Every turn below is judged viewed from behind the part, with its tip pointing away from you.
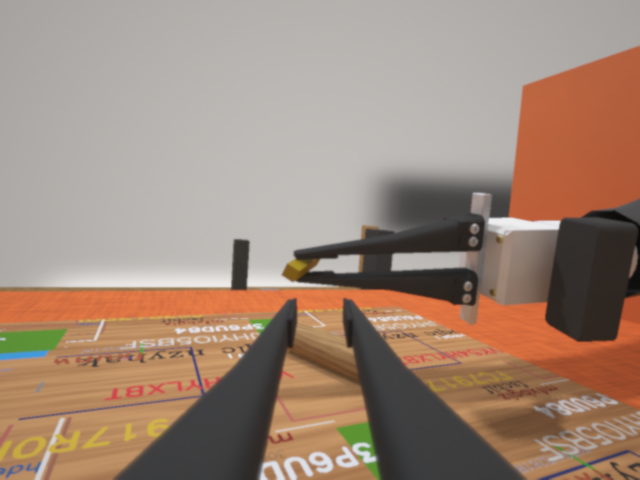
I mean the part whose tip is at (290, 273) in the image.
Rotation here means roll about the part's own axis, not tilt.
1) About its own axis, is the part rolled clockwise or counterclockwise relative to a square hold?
Counterclockwise
